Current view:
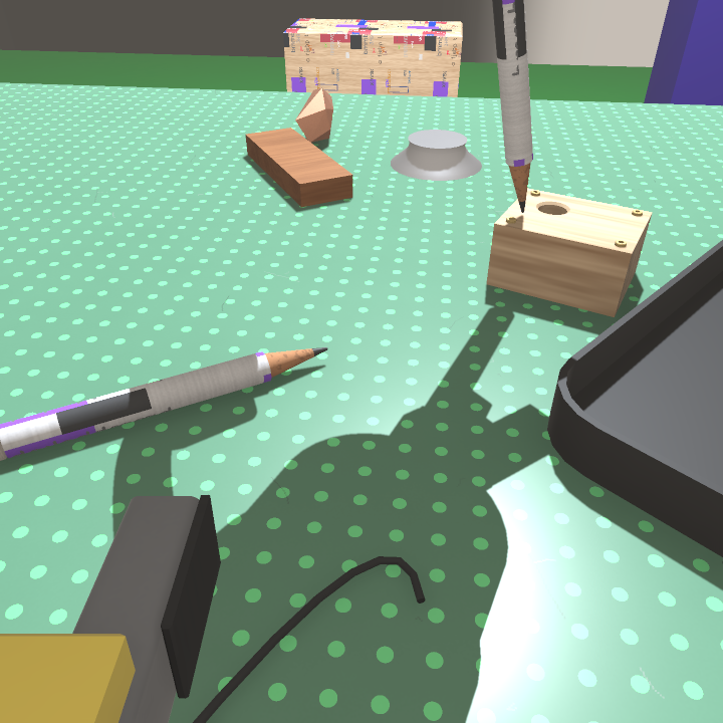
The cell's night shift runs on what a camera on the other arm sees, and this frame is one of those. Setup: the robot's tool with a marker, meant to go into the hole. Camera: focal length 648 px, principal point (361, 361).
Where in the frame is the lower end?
(522, 212)

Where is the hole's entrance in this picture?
(553, 208)

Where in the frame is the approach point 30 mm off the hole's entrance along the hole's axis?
(565, 140)

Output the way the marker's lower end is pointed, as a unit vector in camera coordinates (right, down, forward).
[0.22, 0.73, 0.65]

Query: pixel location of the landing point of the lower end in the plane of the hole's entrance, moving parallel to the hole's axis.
(522, 214)

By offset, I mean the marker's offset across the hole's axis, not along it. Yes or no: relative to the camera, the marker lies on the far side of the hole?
No

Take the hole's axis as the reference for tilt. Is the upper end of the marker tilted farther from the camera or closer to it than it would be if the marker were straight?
closer

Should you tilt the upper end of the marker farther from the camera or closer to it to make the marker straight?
farther

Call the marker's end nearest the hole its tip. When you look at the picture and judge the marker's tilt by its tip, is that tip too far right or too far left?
The tip is too far right.
